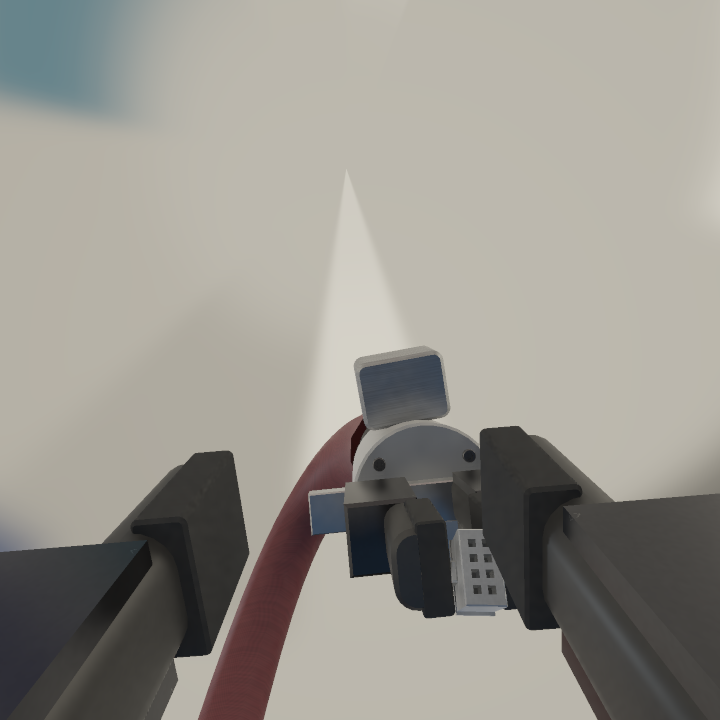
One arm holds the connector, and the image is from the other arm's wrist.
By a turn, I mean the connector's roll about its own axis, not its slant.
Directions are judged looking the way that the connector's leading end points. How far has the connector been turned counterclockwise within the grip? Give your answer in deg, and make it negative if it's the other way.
6.3
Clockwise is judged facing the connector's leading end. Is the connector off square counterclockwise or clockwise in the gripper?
clockwise
